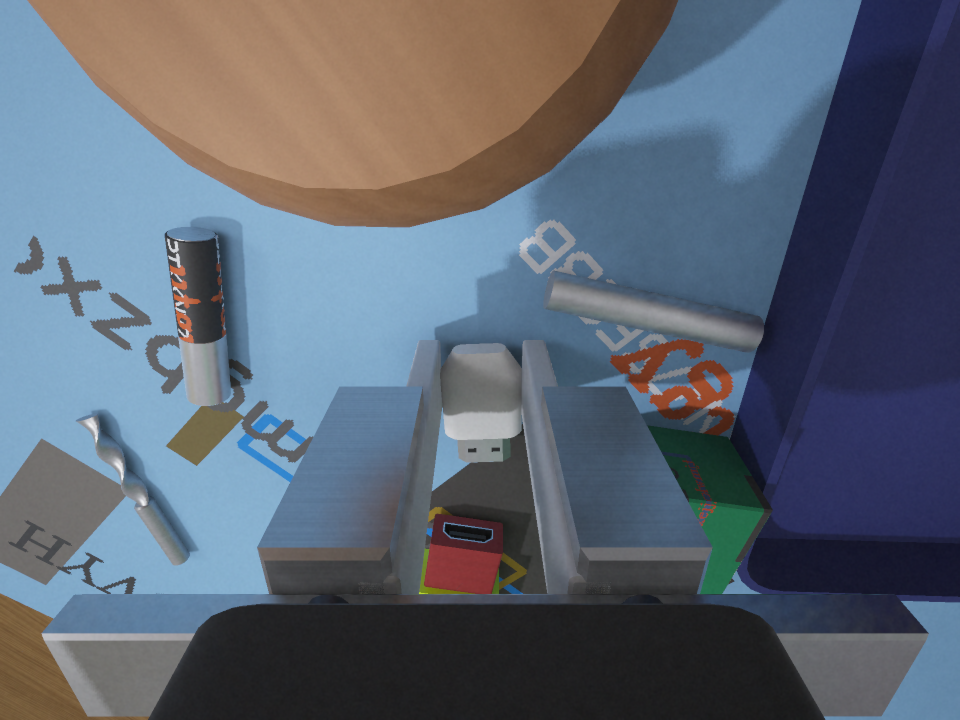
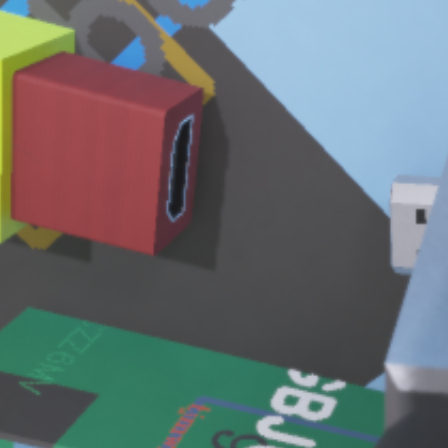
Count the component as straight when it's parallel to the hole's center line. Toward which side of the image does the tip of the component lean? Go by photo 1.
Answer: Right
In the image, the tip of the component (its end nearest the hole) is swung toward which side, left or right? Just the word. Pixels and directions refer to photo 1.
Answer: right
